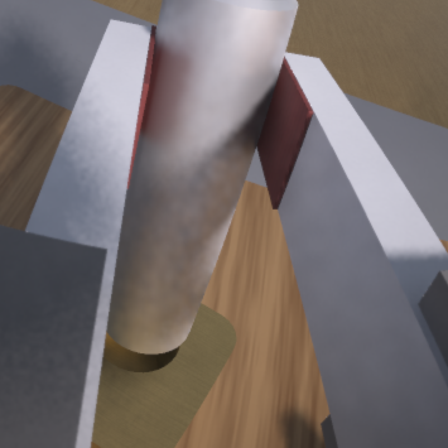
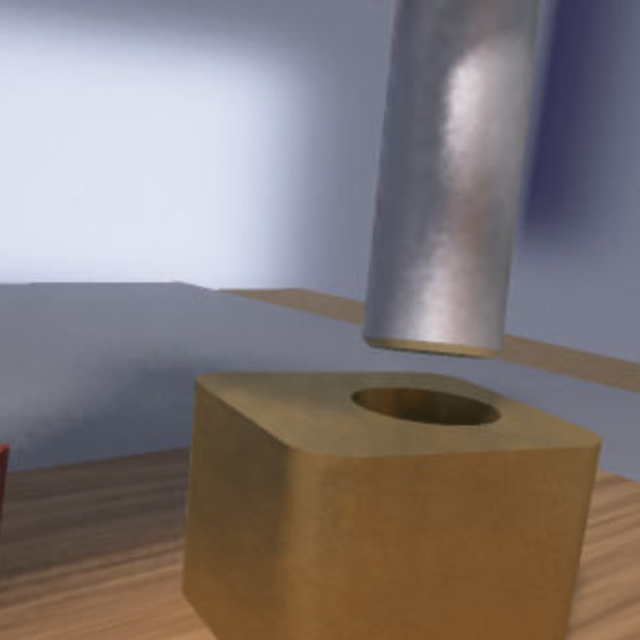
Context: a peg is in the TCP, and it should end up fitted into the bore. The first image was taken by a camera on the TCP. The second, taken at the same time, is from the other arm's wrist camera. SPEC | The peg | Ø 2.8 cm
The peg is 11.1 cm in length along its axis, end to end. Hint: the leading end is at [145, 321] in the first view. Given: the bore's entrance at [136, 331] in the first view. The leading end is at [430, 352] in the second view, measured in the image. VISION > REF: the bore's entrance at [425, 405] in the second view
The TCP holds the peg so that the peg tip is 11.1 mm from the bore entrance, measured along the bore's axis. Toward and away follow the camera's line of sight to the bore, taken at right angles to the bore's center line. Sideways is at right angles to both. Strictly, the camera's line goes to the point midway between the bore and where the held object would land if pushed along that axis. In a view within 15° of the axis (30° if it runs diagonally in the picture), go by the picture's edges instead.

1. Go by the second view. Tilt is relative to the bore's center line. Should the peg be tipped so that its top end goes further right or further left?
right

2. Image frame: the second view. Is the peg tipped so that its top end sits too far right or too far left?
left

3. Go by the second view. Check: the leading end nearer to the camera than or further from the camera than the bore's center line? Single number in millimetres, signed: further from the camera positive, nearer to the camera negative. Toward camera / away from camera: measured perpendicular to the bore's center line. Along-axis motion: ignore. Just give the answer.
-1.1

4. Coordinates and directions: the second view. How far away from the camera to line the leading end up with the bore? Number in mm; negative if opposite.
1.1

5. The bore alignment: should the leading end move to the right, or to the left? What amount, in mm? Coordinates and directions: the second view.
0.5 mm right

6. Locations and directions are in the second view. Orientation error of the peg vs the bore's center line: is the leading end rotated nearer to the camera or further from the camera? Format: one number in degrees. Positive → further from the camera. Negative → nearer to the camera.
-11

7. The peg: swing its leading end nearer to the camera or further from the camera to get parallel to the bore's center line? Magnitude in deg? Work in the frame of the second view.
11 deg further
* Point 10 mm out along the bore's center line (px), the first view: [144, 319]
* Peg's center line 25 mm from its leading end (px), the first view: [159, 272]
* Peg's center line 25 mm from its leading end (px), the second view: [443, 227]
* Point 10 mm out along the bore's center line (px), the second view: [432, 357]
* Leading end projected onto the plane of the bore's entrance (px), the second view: [423, 406]
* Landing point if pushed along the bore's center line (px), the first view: [136, 334]

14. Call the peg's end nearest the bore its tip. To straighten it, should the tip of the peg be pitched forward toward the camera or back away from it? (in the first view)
The tip should be pitched back away from the camera.

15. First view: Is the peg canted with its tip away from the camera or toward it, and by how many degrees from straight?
Tip toward the camera, 6°
